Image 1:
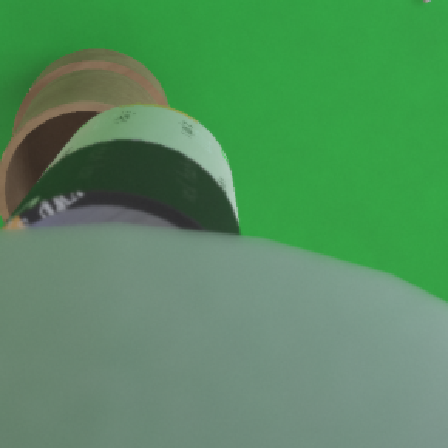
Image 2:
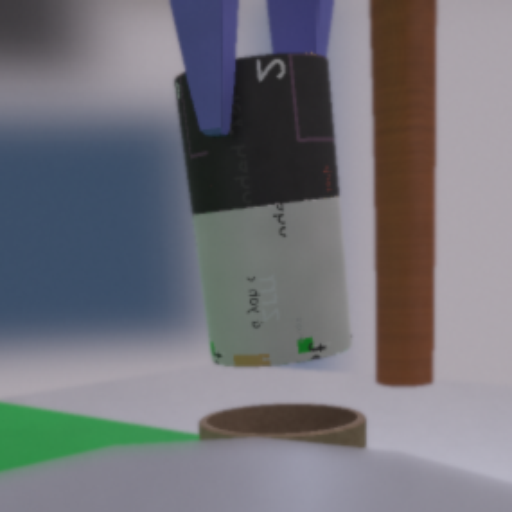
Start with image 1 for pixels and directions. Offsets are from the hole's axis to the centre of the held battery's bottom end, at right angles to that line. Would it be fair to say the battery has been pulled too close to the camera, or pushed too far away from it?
pulled
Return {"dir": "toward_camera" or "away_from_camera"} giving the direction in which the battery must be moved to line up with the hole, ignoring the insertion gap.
{"dir": "away_from_camera"}
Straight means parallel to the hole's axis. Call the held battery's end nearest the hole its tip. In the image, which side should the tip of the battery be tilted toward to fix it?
Left
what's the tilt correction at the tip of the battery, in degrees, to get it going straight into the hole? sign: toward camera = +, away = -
+2°
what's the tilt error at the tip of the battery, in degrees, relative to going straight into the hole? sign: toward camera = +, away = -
-2°
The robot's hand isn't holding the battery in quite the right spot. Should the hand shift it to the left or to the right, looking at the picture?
It should shift it to the left.
